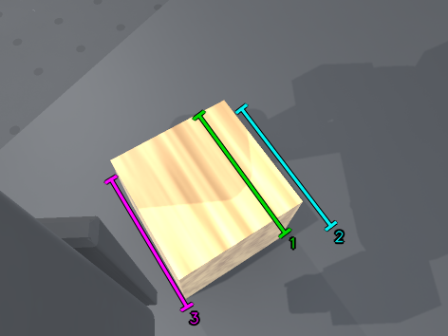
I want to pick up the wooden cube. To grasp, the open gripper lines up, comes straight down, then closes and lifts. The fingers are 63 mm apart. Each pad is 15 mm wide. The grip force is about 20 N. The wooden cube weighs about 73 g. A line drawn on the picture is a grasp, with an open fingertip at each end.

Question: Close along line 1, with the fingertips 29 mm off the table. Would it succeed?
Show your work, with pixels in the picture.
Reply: Open fingertips: (198, 115) and (285, 233)
Way in: clear.
The fingers overlap it by 21 mm from their tips.
Width at the pads: 49 mm
Once gripped, the pads press on it head-on.
Weight: about 73 g
Center of mass: (204, 203), 21 mm horizontally from the middle of where it's gripped
The pads can hold that.
Answer: Yes.
